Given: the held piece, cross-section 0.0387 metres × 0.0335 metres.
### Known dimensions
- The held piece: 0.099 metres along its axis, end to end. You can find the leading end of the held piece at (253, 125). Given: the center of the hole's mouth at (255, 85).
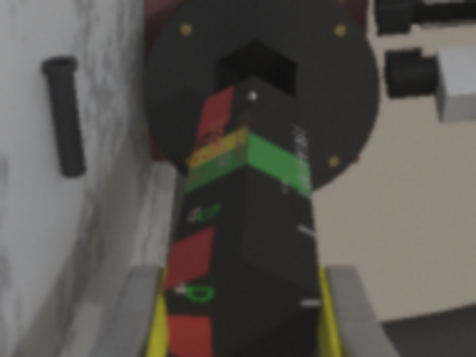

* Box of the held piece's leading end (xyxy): [205, 78, 300, 169]
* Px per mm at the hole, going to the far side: 2.2
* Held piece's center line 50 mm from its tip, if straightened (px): (253, 190)
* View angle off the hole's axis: 18°
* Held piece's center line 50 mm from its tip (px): (248, 203)
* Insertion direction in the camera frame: [0.01, -0.33, 0.94]
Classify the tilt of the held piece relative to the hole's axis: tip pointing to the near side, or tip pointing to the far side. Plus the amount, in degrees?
Near side, 5°
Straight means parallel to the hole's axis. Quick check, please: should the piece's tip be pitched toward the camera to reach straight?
No
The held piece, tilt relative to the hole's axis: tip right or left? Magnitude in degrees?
Right, 2°
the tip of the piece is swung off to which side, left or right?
right
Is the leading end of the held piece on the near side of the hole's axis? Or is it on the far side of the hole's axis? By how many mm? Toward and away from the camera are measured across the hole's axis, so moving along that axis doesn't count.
Far side, 0.5 mm
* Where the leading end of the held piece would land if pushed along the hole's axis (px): (252, 87)
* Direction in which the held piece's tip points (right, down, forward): [0.04, -0.41, 0.91]
